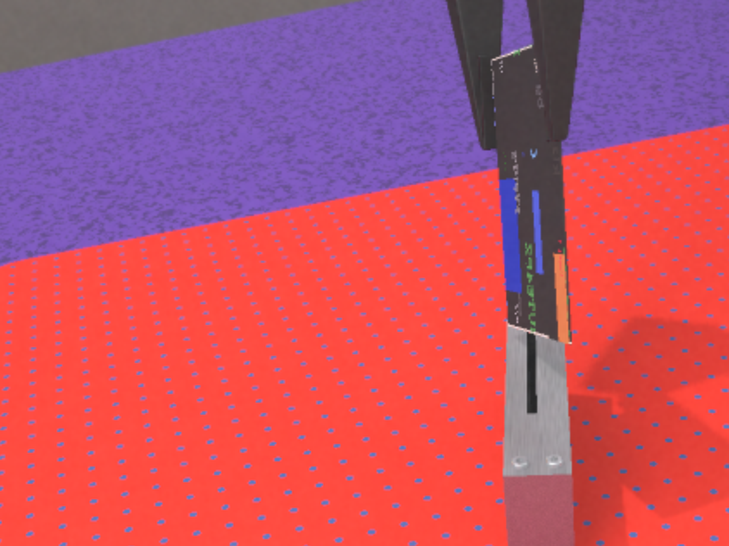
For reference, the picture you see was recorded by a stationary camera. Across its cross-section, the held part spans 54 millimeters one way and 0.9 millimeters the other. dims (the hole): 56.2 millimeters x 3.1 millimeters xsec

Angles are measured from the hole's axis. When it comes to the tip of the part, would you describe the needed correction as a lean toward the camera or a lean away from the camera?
Away
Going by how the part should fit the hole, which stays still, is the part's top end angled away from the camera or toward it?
The top end is angled 20 degrees away from the camera.
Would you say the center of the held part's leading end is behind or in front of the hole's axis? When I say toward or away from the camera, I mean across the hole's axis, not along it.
In front
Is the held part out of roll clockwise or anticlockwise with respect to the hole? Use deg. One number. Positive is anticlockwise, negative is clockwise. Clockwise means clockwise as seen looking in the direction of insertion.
21
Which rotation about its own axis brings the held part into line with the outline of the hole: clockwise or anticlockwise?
Clockwise
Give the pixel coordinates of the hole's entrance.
[531, 366]
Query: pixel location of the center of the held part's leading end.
[537, 334]
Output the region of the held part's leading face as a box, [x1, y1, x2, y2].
[509, 326, 570, 344]
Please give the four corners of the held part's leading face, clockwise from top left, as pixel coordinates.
[509, 326], [511, 326], [570, 344], [567, 344]
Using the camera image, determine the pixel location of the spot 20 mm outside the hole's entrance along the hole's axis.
[528, 310]
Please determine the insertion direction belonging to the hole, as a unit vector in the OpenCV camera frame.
[0.10, 0.85, 0.52]
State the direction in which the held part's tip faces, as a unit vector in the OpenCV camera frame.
[0.08, 0.98, 0.20]
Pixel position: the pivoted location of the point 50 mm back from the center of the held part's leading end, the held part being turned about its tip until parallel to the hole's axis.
[530, 182]
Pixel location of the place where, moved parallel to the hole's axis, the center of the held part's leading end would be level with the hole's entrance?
[539, 369]
